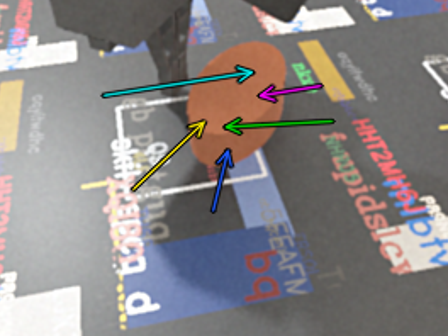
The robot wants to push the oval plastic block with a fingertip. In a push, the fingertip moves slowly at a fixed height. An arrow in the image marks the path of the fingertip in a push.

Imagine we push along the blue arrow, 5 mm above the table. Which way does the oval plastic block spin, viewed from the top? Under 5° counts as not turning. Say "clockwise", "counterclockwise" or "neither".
neither

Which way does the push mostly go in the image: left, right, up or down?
up

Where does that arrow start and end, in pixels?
From (213, 211) to (227, 151)
